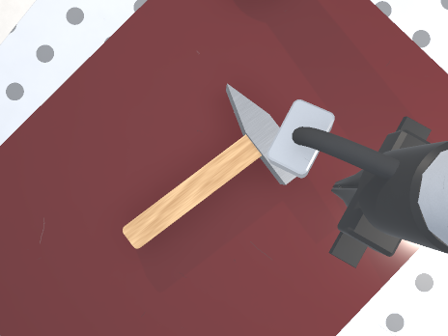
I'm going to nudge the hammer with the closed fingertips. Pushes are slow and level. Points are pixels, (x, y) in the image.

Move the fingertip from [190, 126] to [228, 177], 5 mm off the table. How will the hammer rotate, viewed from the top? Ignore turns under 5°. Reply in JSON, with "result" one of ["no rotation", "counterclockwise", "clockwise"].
{"result": "counterclockwise"}
